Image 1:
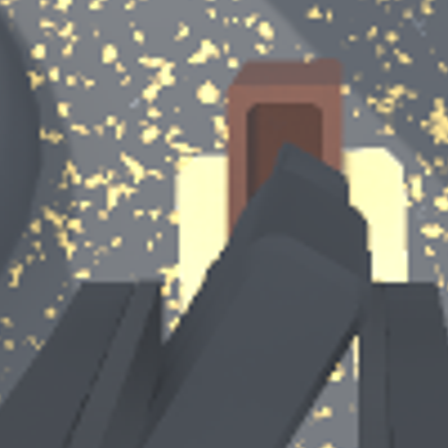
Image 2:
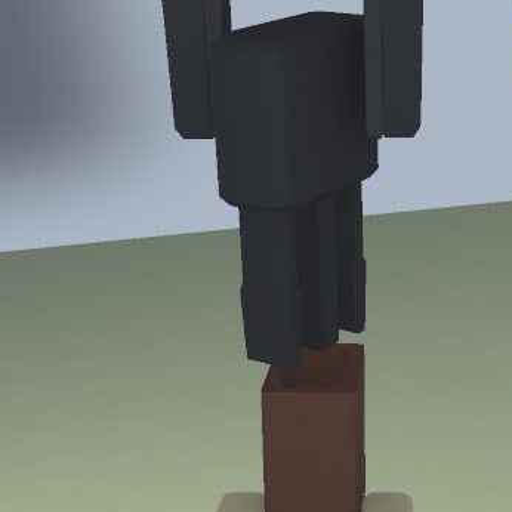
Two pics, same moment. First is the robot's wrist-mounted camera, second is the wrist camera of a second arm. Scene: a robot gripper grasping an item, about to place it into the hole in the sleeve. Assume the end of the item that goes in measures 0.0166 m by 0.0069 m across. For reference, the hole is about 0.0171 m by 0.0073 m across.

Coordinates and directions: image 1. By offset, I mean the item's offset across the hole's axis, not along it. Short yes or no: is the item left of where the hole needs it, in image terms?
Yes
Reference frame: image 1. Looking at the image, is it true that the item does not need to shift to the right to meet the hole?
No
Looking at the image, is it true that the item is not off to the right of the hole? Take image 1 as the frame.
Yes
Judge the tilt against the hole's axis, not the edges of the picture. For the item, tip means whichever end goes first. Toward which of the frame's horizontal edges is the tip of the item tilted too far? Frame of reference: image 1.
Toward the top edge
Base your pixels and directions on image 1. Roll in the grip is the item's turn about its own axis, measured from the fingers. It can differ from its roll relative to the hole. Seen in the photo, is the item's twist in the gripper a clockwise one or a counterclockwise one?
It's a clockwise twist.
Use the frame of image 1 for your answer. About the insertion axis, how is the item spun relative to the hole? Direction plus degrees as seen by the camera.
CW 31.0°
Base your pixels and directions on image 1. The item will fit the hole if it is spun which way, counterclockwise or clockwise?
counterclockwise
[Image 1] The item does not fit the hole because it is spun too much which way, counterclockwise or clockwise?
clockwise
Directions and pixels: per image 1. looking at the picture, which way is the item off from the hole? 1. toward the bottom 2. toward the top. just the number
1
